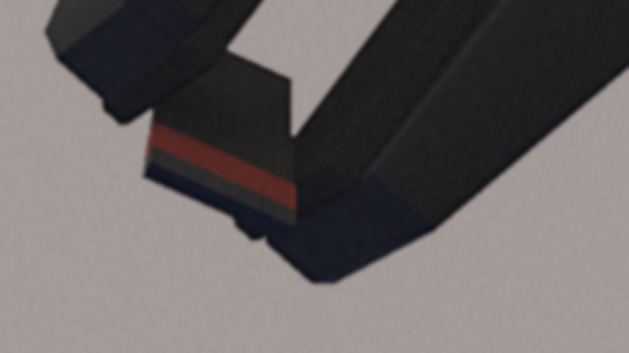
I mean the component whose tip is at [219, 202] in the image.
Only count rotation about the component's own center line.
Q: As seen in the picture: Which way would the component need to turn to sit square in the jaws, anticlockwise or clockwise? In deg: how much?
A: Clockwise, 17°
